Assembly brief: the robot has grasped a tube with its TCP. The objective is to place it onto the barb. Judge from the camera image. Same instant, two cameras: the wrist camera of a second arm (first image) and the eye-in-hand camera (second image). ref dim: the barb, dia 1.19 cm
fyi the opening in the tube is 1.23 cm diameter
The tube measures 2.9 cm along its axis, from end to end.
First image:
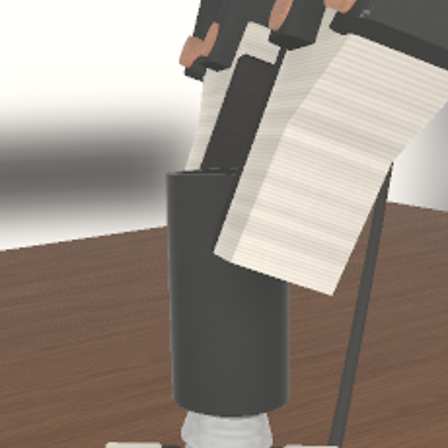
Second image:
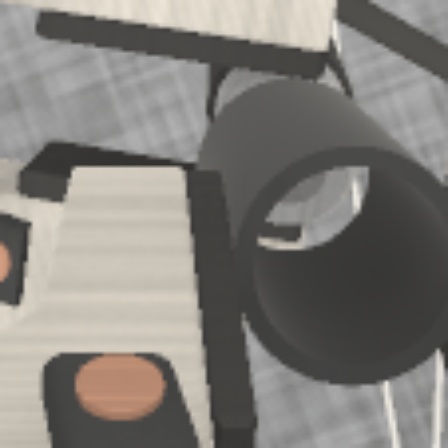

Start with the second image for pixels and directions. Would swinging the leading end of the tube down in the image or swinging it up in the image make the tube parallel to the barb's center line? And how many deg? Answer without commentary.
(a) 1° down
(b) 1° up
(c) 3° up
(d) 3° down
c
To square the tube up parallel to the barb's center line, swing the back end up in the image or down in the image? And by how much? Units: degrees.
3° down
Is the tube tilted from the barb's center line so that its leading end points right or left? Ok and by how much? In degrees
5° left
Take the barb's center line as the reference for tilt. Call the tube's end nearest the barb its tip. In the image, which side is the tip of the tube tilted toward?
Left
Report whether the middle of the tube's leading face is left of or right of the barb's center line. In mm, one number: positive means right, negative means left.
0.1
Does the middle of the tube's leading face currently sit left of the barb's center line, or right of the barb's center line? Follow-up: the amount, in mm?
0.1 mm right
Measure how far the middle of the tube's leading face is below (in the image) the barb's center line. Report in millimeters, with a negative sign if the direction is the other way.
0.2
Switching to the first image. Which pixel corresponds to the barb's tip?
(228, 404)
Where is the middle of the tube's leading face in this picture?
(230, 398)
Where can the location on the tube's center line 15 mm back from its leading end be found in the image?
(228, 283)
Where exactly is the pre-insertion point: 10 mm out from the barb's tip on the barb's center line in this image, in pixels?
(234, 330)
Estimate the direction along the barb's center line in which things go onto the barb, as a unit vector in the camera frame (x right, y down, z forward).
[-0.02, 0.96, 0.29]
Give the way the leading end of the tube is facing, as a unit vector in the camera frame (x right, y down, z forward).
[0.05, 0.98, 0.21]
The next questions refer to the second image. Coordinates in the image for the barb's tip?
(289, 167)
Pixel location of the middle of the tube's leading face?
(290, 172)
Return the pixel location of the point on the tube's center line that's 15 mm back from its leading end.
(319, 215)
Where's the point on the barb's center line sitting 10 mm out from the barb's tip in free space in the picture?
(295, 202)
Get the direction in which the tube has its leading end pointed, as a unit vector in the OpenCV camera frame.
[-0.03, -0.05, 1.00]
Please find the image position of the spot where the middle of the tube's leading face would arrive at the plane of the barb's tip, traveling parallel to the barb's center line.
(290, 169)
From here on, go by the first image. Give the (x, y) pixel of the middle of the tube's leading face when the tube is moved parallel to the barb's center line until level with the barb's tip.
(229, 404)
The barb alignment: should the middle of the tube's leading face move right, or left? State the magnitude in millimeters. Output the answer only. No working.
0.1 mm left
